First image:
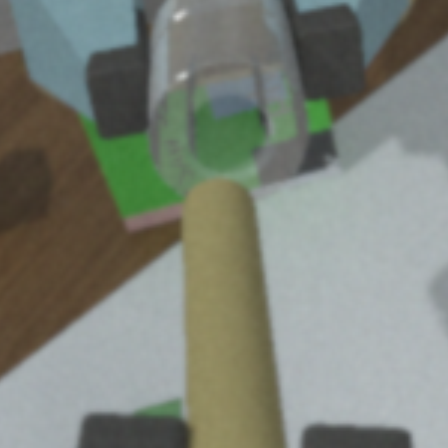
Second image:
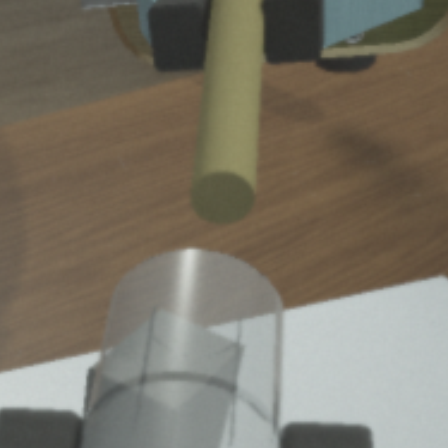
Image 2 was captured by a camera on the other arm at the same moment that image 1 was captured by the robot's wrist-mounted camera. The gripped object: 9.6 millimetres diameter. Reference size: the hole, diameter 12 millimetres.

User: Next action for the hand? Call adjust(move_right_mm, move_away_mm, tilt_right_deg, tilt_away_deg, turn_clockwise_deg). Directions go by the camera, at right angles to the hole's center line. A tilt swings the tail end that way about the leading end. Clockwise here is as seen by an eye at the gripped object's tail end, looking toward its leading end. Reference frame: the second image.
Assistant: adjust(-1.8, 2.1, 1, 3, 0)
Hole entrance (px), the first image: (228, 138)
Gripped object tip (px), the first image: (219, 213)
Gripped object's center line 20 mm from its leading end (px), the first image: (225, 292)
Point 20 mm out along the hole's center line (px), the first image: (234, 207)
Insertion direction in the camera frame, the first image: [0.01, -0.67, 0.74]
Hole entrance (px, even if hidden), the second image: (196, 318)
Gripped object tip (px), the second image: (222, 198)
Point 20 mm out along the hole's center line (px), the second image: (206, 226)
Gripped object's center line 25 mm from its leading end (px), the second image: (230, 100)
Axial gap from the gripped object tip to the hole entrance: 24 mm
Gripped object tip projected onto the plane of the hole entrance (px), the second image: (211, 307)
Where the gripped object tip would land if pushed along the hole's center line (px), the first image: (213, 127)
